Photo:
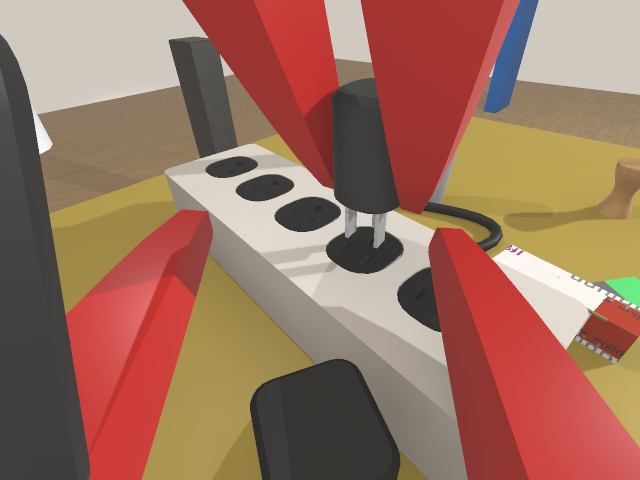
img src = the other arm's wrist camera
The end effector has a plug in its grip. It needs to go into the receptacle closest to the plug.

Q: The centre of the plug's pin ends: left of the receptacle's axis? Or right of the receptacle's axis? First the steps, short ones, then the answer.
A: Leading end at (370, 232), receptacle at (364, 247)
Gap along the axis ≈ 7.7 mm
Pushed straight in, it lands at (369, 247)
Its miss has a component of 5.3 px right
Scale that way ≈ 2.4 px/mm
Offset = 5.3 / 2.4 = 2.2 mm
So: right
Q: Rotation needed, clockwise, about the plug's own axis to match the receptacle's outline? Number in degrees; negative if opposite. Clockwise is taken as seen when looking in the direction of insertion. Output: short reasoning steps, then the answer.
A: Across its leading end, its midline runs from (355, 227) to (386, 238)
Matched to the receptacle, that would run from (358, 225) to (384, 240)
So it's rolled about 14° counterclockwise
So: +14
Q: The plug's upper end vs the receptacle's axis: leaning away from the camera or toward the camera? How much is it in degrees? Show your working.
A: If it were straight, the plug would be seen about 55° from end-on
It's seen about 55° from end-on
Its upper end leans 55 - 55 = 0°
So: 0 degrees
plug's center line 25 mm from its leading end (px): (374, 176)
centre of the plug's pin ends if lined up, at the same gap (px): (365, 232)
